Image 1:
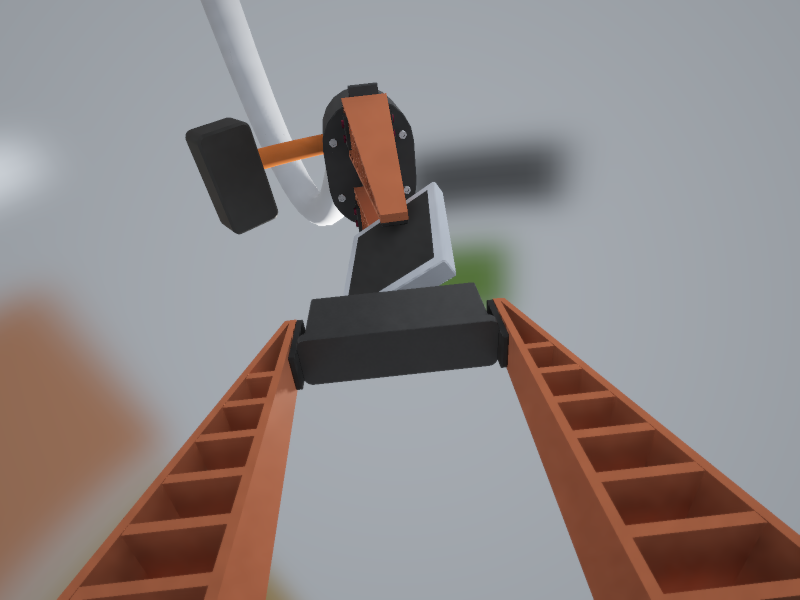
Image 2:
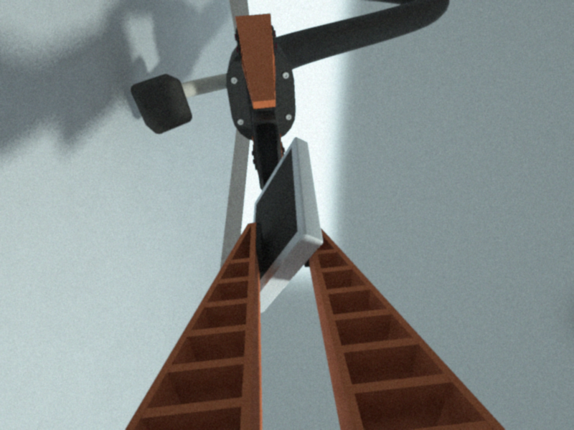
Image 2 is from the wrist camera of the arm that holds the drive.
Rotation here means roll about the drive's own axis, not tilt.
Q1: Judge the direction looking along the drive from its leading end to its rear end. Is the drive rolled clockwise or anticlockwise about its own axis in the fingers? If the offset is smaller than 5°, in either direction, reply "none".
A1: anticlockwise

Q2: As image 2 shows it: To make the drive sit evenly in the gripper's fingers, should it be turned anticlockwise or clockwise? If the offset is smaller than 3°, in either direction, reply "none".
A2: anticlockwise

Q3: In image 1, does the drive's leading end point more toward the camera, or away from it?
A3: toward
